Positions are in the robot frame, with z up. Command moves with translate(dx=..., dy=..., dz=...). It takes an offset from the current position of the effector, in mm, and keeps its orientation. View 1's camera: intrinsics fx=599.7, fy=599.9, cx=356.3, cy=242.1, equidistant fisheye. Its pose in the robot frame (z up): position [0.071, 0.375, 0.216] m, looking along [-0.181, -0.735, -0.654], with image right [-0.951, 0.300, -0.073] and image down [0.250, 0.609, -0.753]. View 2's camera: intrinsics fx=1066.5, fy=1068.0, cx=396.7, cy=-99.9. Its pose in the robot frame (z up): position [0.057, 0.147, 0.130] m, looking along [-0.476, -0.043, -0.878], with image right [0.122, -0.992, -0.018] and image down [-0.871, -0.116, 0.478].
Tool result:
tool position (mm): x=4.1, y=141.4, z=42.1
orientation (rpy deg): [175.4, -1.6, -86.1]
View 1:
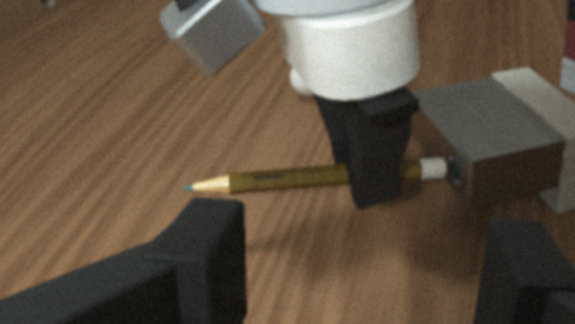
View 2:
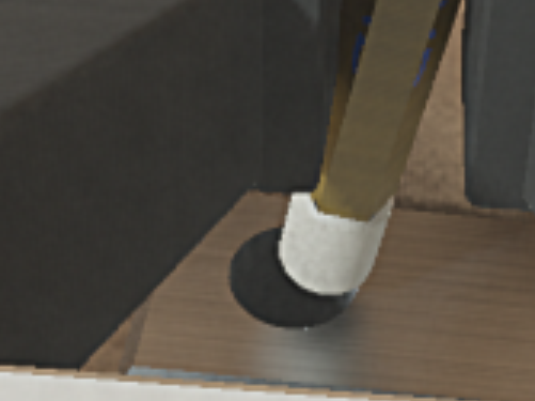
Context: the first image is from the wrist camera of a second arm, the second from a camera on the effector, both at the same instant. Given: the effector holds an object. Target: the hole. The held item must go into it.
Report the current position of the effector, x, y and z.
x=4.1, y=141.4, z=42.1
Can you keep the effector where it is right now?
translate(dx=0.0, dy=0.0, dz=0.0)
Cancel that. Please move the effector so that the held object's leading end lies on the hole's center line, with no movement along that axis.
translate(dx=0.0, dy=3.3, dz=-0.9)
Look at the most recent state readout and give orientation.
[175.4, -1.6, -86.1]
